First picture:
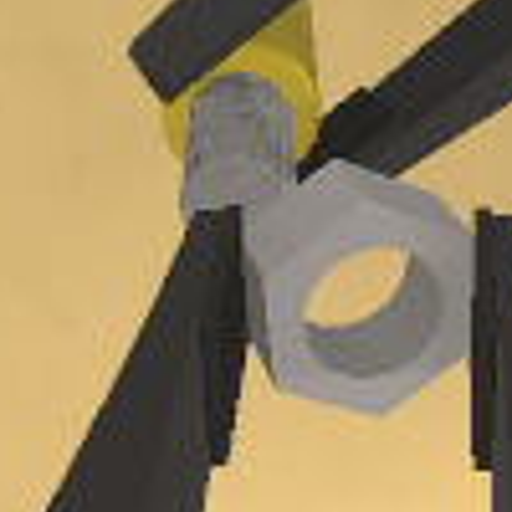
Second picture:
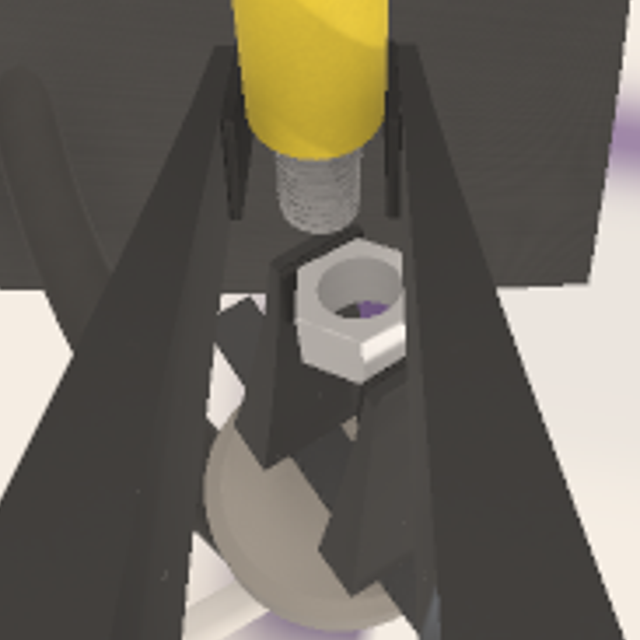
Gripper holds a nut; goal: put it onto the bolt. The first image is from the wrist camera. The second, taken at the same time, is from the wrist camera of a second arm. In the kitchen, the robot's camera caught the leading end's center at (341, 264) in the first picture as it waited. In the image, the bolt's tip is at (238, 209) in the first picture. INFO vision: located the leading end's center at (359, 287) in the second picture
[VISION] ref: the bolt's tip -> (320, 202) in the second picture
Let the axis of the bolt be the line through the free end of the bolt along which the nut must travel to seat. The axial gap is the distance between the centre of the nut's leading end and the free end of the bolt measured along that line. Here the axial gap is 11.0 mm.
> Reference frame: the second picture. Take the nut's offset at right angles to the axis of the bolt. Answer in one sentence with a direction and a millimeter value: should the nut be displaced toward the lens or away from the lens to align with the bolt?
It should be displaced 8 mm away from the lens.

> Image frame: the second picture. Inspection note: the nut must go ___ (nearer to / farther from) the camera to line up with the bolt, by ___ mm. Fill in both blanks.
Farther from, 8 mm

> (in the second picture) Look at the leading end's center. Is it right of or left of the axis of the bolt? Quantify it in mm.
right, 6 mm

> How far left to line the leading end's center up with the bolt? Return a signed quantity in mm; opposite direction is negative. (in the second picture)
6

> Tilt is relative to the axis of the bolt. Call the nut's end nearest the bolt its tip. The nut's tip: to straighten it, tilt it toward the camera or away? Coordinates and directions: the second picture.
Toward, by 13°.

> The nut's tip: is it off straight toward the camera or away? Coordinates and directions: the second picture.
Away, by 13°.

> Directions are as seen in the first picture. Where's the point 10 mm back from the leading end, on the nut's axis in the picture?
(373, 313)

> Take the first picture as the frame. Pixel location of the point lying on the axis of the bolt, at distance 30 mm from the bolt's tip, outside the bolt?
(235, 381)

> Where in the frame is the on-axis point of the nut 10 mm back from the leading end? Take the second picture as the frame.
(364, 330)

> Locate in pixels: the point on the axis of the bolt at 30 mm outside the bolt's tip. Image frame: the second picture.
(325, 303)

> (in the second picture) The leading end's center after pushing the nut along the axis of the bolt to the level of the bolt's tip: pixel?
(360, 248)

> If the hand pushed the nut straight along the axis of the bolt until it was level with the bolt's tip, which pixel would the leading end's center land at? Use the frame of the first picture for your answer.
(336, 208)
